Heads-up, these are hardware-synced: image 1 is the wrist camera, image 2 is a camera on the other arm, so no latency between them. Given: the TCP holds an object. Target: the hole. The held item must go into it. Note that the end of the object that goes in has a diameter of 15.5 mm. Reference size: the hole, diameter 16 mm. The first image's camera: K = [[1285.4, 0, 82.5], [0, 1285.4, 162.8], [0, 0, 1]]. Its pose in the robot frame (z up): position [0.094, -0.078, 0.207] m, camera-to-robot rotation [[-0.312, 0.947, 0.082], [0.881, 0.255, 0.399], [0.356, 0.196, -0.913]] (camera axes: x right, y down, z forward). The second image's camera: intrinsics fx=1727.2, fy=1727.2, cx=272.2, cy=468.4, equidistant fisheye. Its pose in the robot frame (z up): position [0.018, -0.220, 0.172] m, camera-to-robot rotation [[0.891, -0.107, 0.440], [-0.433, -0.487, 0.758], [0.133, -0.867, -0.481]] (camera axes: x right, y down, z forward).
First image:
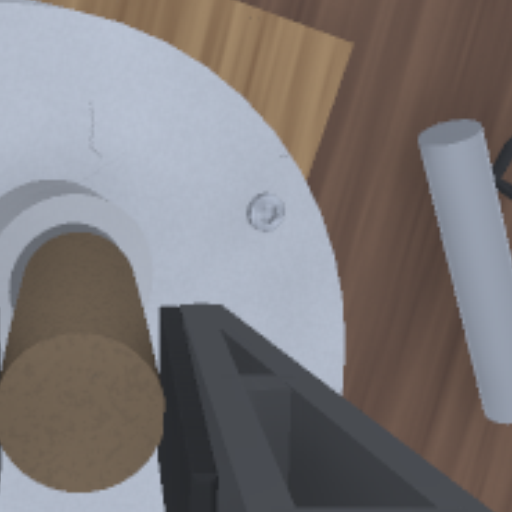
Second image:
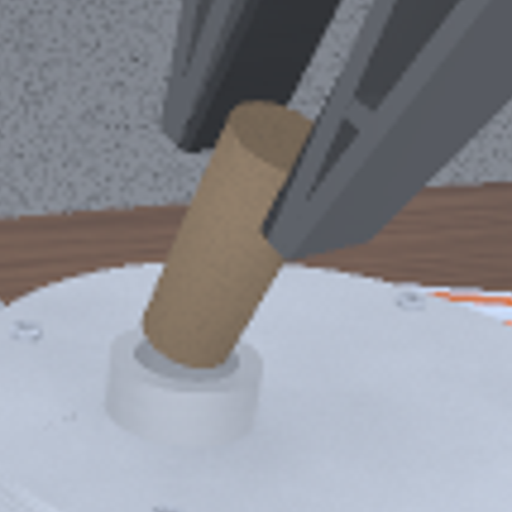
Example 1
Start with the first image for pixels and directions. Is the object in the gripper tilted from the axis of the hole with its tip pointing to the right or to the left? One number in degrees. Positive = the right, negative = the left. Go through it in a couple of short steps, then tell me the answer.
Tip at (78, 286)
30 mm back along its center line: (79, 382)
If it were straight, that would be at (182, 369)
The difference has a component of 96.3 px to the left
At about 9.13 px/mm, that's 96.3 / 9.13 = 10.5 mm
Its back end leans asin(10.5 / 30) = 20° that way, so its tip points to the right
=> 20
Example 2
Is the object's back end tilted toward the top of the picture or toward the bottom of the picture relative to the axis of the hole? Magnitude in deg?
down, 1°
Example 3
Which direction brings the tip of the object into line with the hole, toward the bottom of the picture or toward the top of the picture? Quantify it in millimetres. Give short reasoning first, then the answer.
Tip at (78, 286), hole at (68, 284)
Gap along the axis ≈ 3.9 mm
Pushed straight in, it lands at (68, 277)
Its miss has a component of 6.4 px toward the top of the picture
Scale that way ≈ 7.56 px/mm
Offset = 6.4 / 7.56 = 0.8 mm
=> down, 0.8 mm
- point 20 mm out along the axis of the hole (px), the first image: (130, 334)
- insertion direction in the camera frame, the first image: [-0.36, -0.20, 0.91]
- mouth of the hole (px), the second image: (187, 357)
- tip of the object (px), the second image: (186, 335)
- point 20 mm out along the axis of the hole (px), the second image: (202, 233)
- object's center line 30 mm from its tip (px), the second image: (264, 180)
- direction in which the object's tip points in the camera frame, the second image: [-0.39, 0.67, 0.63]
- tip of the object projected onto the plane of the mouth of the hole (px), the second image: (183, 359)
